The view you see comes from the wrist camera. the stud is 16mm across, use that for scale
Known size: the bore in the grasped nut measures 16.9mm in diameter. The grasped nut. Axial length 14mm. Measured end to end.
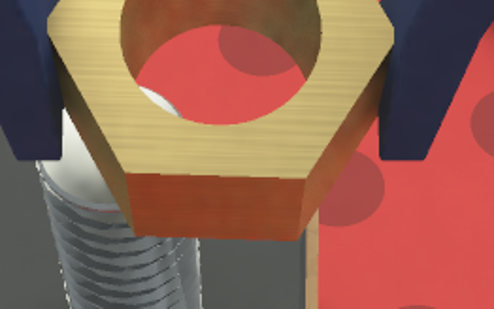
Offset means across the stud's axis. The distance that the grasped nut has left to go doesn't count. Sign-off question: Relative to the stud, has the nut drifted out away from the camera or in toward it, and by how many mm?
In toward the camera, 3 mm

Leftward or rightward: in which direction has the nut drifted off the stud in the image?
Rightward

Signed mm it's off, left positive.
-11 mm

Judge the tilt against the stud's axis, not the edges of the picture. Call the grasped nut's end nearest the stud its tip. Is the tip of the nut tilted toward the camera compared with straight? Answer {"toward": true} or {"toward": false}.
{"toward": false}

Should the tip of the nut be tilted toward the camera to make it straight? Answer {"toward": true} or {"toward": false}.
{"toward": true}

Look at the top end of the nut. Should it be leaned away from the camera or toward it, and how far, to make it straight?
Away from the camera, 12 degrees
